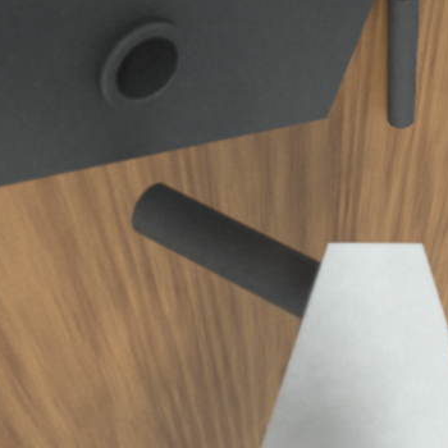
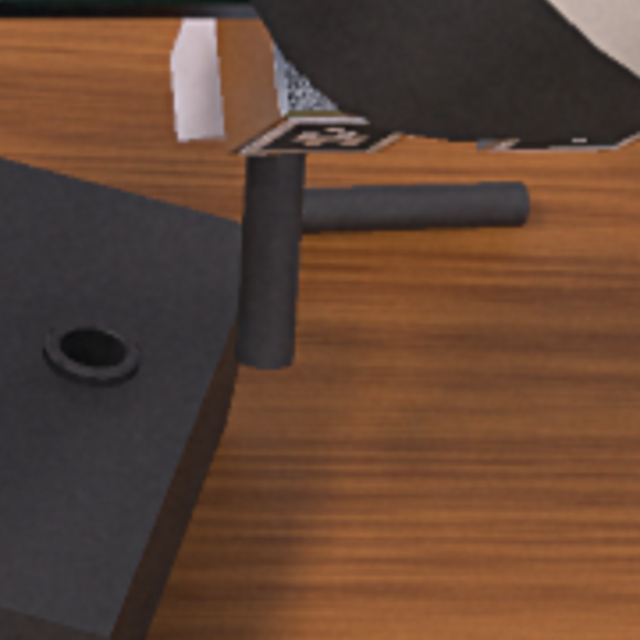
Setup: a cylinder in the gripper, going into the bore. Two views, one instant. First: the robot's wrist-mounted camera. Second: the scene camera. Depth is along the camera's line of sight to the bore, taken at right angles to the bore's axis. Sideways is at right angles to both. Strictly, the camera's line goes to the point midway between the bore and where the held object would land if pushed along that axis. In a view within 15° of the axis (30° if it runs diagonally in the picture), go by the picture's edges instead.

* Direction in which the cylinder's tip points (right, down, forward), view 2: [-0.05, 0.95, 0.30]
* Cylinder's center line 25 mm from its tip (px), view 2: (276, 161)
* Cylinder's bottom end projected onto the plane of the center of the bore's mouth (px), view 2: (261, 371)
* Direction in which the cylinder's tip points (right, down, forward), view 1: [-0.86, -0.40, 0.31]
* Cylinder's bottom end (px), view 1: (150, 208)
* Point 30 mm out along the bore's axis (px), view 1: (327, 231)
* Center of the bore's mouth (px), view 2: (93, 346)
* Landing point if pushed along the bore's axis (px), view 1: (142, 199)
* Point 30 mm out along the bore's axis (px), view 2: (134, 134)
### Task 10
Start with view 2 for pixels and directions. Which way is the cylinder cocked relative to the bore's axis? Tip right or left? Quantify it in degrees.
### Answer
Right, 8°
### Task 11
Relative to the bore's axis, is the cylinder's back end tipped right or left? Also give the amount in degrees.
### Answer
Left, 8°
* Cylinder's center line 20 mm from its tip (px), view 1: (278, 273)
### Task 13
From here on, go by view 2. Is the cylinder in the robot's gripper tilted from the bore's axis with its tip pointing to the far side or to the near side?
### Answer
Near side
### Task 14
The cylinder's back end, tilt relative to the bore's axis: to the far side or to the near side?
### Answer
Far side
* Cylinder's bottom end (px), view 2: (264, 359)
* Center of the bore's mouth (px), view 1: (149, 70)
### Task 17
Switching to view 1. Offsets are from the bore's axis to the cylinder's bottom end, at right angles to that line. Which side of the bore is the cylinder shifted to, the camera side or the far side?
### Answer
The far side, 17 mm.
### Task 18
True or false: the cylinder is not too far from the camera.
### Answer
False
